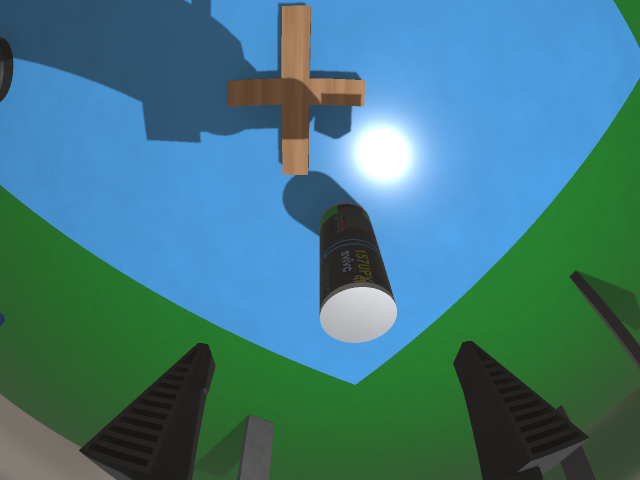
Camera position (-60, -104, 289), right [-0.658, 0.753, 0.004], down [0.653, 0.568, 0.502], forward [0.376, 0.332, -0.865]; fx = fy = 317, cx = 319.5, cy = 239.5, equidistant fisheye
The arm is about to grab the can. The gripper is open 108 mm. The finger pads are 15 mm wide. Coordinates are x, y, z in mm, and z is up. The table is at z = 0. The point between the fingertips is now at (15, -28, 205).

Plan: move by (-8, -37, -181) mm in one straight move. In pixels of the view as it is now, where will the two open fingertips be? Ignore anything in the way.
(240, 163) and (363, 163)

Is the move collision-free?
Yes
